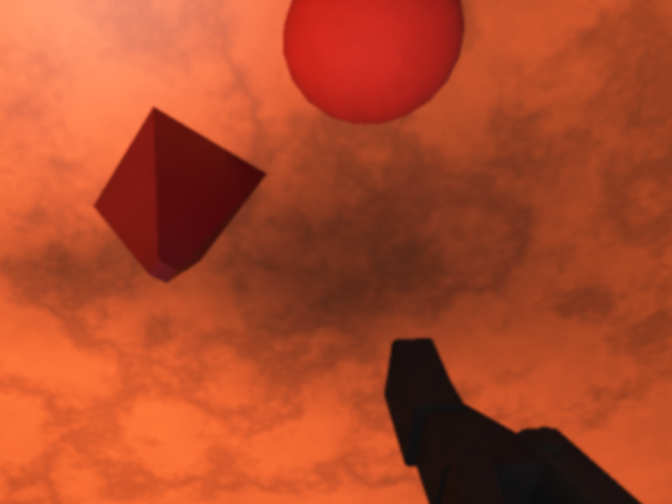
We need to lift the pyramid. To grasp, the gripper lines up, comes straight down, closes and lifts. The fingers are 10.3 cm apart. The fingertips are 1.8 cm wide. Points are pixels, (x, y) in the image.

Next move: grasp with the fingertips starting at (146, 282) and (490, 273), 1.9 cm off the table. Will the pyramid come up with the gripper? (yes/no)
no
